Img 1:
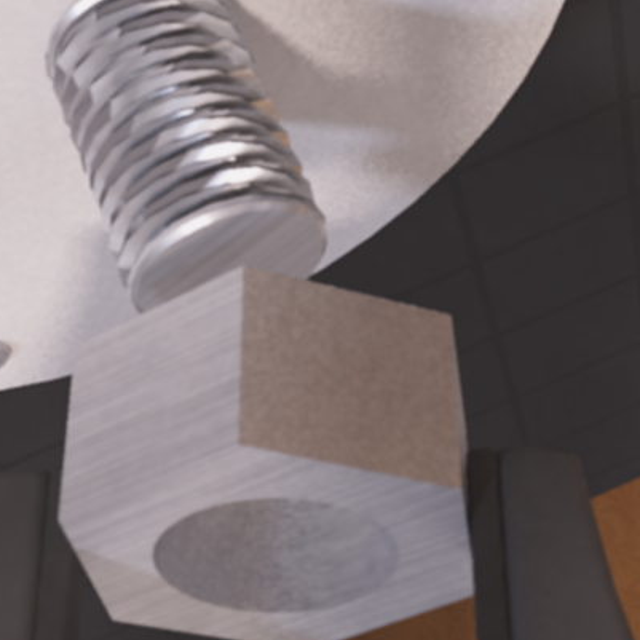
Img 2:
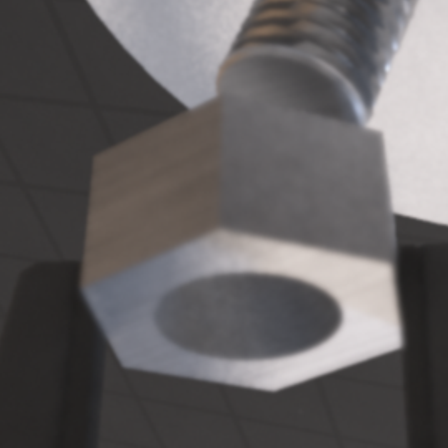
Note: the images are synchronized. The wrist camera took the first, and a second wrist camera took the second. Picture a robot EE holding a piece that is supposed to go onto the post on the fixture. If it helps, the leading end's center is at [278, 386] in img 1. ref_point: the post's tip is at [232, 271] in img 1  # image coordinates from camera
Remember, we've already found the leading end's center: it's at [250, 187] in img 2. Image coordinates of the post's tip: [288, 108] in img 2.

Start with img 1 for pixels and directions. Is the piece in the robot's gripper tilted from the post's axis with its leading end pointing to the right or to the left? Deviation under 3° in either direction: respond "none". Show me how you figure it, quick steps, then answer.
Leading end at [278, 386]
10 mm back along its center line: [277, 510]
If it were straight, that would be at [326, 507]
The difference has a component of 46.9 px to the left
At about 14.78 px/mm, that's 46.9 / 14.78 = 3.2 mm
Its back end leans asin(3.2 / 10) = 19° that way, so its leading end points to the right
So: right
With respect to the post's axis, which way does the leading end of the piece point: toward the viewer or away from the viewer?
away
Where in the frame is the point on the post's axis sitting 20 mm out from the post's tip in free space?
[324, 504]
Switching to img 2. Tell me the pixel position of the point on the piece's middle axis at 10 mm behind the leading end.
[249, 282]
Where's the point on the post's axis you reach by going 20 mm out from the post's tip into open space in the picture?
[213, 270]
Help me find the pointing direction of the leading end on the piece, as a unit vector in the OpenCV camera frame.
[-0.03, -0.81, 0.59]
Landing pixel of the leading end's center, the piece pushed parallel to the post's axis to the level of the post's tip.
[287, 108]
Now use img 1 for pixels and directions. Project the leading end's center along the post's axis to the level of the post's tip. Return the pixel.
[233, 271]
